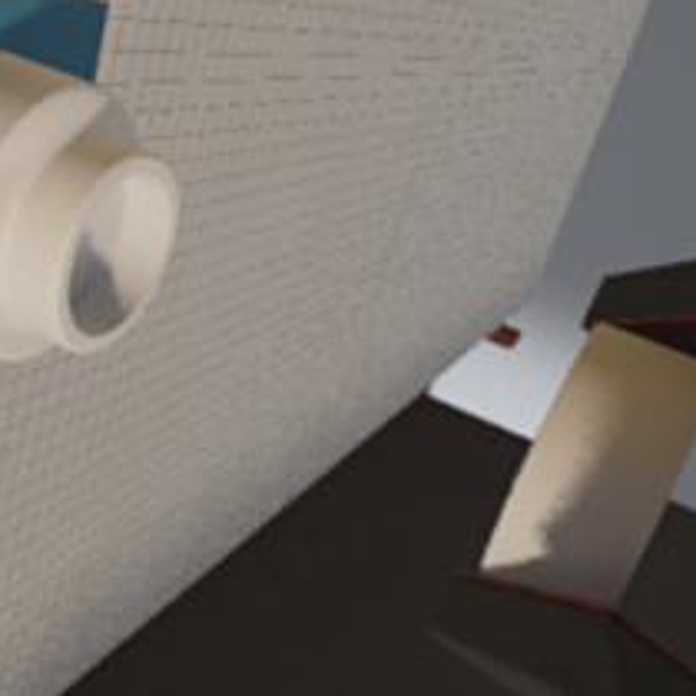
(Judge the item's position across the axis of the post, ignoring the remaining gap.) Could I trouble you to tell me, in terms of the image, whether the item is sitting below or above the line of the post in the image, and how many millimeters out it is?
Below, 2.0 mm
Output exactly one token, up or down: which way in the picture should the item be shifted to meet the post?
up
